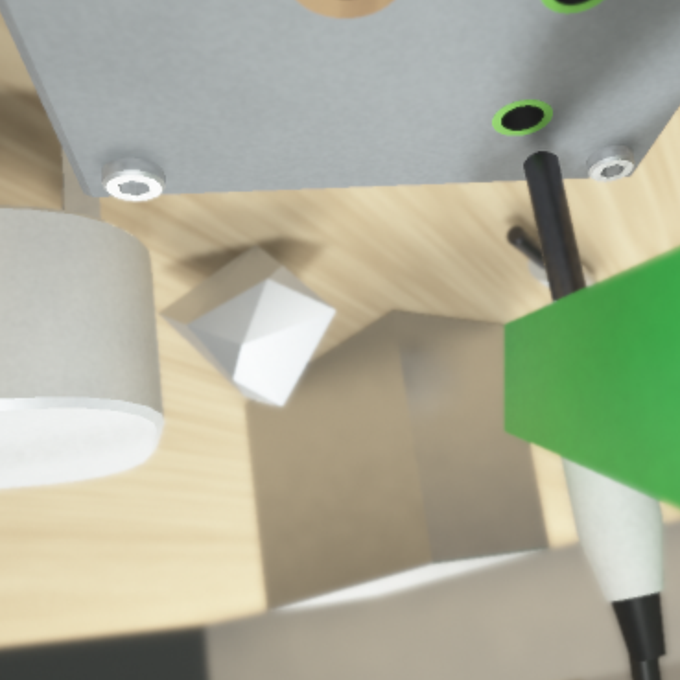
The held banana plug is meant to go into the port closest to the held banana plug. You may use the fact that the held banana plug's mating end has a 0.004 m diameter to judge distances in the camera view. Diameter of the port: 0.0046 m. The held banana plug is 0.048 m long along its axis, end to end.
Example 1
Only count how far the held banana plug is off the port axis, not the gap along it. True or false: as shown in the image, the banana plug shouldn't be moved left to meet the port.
False
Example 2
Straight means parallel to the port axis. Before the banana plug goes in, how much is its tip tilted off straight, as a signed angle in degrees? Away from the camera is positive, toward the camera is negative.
-2°
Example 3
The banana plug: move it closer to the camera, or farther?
Closer
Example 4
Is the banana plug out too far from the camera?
Yes
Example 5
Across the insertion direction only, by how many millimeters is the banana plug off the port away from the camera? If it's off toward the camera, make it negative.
+6.3 mm
